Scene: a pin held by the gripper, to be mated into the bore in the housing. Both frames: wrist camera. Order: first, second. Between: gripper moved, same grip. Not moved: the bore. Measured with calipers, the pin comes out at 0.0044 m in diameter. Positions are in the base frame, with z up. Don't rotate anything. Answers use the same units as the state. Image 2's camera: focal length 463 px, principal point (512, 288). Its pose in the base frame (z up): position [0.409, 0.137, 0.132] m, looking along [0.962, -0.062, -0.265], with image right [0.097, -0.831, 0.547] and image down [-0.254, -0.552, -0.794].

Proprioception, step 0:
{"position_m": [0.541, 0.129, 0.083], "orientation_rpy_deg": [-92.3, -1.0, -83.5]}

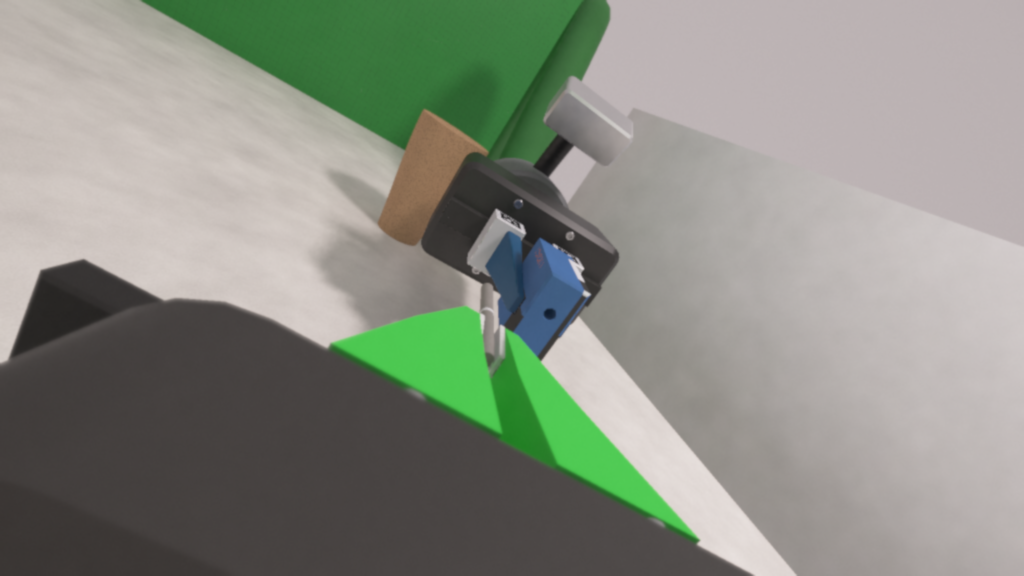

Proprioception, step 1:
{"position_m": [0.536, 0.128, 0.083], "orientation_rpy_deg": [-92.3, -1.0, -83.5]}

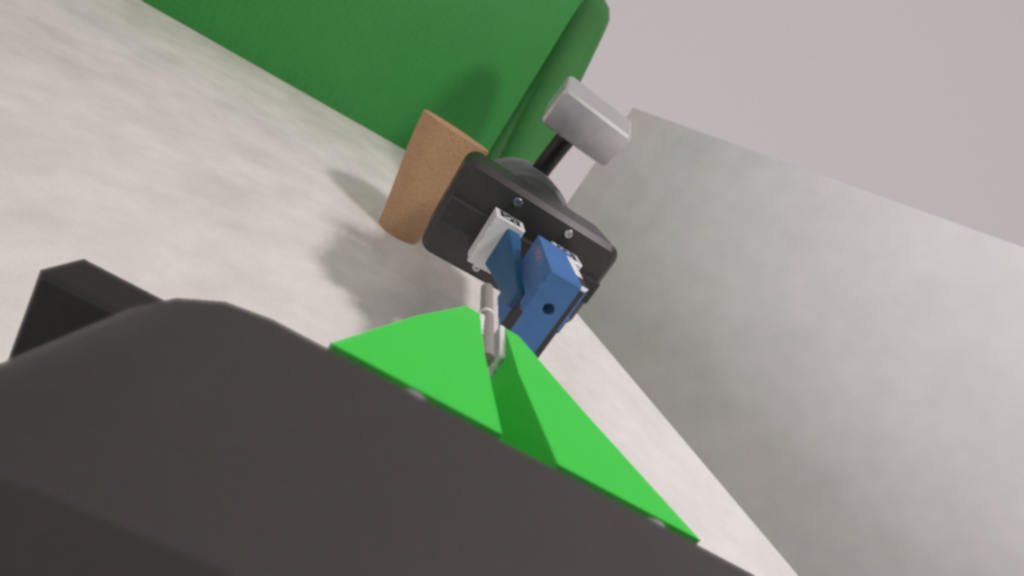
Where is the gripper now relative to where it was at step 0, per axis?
[-0.005, -0.001, 0.000]

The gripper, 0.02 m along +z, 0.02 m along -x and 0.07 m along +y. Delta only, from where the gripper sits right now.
[-0.020, 0.070, 0.020]
